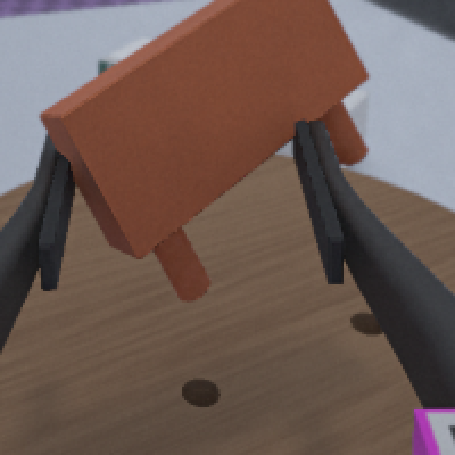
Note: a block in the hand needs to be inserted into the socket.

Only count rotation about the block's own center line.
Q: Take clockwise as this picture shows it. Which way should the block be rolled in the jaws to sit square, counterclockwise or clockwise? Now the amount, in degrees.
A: clockwise, 29.3 degrees

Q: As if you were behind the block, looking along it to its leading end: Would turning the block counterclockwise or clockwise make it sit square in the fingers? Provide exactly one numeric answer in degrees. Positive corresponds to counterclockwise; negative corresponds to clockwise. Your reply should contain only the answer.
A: -29.3

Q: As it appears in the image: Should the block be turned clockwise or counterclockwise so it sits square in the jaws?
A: clockwise

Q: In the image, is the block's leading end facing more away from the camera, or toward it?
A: away

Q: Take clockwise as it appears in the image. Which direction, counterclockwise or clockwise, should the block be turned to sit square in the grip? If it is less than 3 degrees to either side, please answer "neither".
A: clockwise
